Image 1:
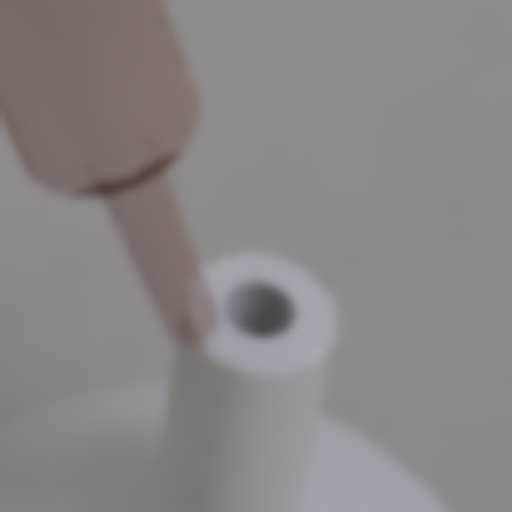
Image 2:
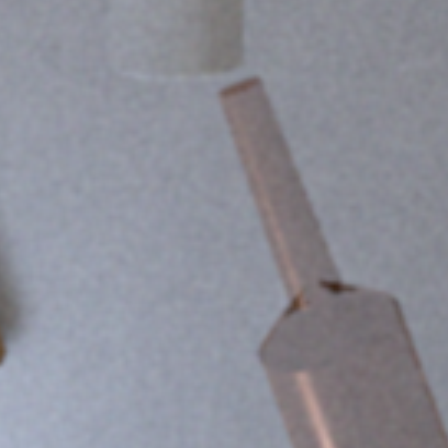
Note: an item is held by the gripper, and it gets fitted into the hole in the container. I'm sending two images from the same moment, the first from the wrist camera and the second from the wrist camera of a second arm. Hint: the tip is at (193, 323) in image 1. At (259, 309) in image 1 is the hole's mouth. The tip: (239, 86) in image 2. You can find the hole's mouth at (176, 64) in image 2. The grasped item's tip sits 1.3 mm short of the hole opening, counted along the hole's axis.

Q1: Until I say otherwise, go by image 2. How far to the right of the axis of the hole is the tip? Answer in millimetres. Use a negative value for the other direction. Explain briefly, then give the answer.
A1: Tip at (239, 86), hole at (176, 64)
Gap along the axis ≈ 1.3 mm
Pushed straight in, it lands at (239, 71)
Its miss has a component of 63.3 px to the right
Scale that way ≈ 12.01 px/mm
Offset = 63.3 / 12.01 = 5.3 mm
Final answer: +5.3

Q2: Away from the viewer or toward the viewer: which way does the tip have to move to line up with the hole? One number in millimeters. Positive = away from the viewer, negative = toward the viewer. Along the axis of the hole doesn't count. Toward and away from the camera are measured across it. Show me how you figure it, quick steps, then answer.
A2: Image 2: tip at (239, 86), hole at (176, 64)
Image 1: tip at (193, 323), hole at (259, 309)
Let g be the gap along the axis, d the offset away from image 2's camera, and s the offset to the right in image 2
s ≈ 5.3 mm
In image 2 it looks 1.8 mm out along the axis: 0.97 g - 0.24 d + 0.01 s = 1.8
In image 1 it looks -1.9 mm out along the axis: 0.65 g + 0.73 d - 0.21 s = -1.9
Solving: g = 1.3 mm, d = -2.2 mm
Final answer: +2.2

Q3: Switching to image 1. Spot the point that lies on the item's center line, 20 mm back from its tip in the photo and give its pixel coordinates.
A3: (114, 139)

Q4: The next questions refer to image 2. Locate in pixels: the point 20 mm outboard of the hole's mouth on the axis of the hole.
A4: (175, 299)

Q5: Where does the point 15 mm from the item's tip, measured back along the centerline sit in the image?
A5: (301, 255)

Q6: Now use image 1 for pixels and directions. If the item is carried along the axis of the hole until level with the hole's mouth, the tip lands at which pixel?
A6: (191, 335)

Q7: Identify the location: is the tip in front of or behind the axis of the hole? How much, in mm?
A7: 3.6 mm in front

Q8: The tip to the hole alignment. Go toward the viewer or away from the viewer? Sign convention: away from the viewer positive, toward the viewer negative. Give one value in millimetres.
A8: +3.6
